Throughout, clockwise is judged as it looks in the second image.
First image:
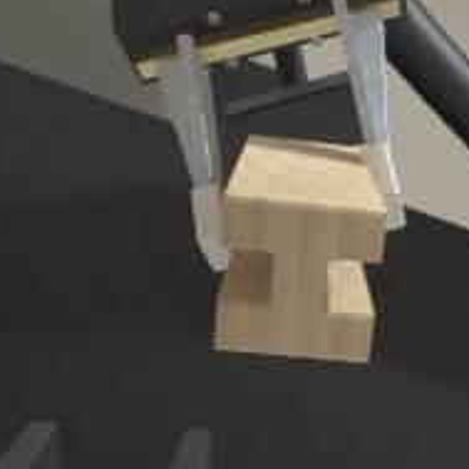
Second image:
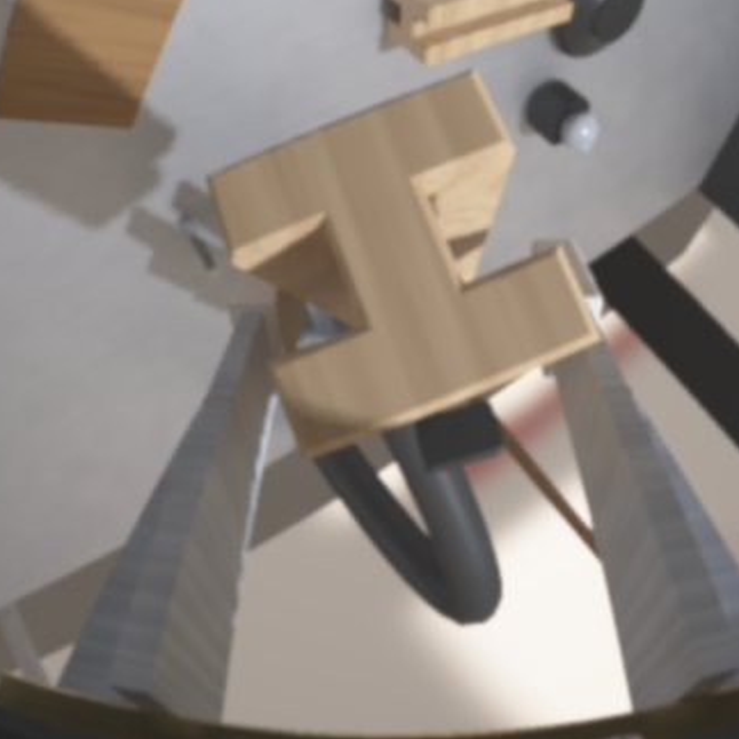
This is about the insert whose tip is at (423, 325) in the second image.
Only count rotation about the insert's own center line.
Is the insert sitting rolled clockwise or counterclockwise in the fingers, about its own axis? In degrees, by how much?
21 degrees counterclockwise
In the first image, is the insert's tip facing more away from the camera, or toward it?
toward
